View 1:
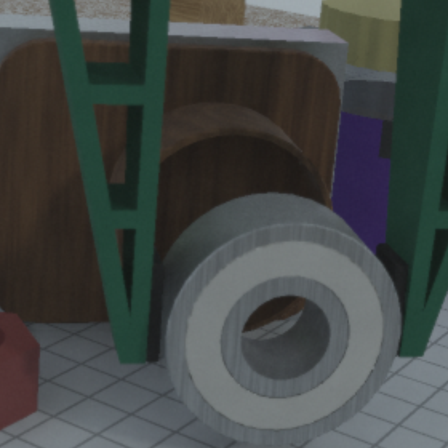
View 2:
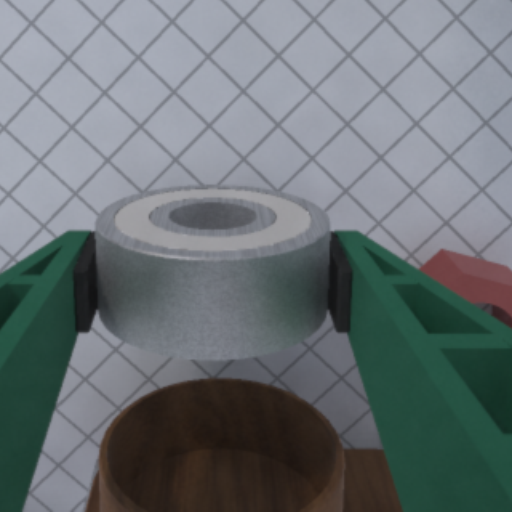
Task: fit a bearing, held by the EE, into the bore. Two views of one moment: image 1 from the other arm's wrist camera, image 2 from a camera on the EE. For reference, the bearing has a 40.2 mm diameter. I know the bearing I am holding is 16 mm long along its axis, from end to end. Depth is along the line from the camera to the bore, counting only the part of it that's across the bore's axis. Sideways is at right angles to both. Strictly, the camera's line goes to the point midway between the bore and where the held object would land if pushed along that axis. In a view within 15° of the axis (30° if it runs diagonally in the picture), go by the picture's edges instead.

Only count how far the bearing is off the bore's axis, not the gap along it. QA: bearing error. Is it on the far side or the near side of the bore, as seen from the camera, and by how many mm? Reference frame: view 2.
Far side, 3.1 mm

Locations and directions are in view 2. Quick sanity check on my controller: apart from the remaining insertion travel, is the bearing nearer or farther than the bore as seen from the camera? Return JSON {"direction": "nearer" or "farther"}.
{"direction": "farther"}

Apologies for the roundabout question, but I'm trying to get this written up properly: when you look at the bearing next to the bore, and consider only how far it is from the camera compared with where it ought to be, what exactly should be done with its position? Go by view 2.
Move it closer to the camera

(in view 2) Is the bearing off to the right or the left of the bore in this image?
The left

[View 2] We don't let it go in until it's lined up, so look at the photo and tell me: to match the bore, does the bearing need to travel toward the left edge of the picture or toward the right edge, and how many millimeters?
Toward the right edge, 1.6 mm
